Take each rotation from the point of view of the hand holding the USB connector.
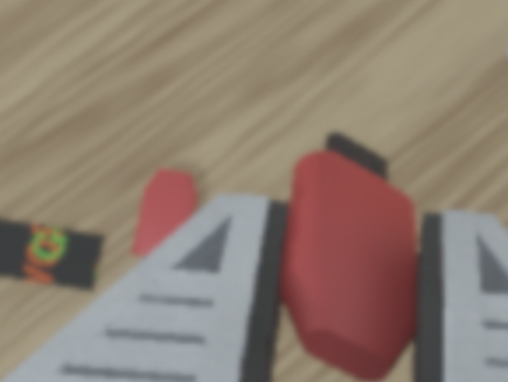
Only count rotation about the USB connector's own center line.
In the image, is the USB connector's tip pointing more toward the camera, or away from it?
away

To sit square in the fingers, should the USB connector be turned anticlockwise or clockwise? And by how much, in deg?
anticlockwise, 31°

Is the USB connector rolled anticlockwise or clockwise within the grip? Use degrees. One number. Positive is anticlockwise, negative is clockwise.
-31
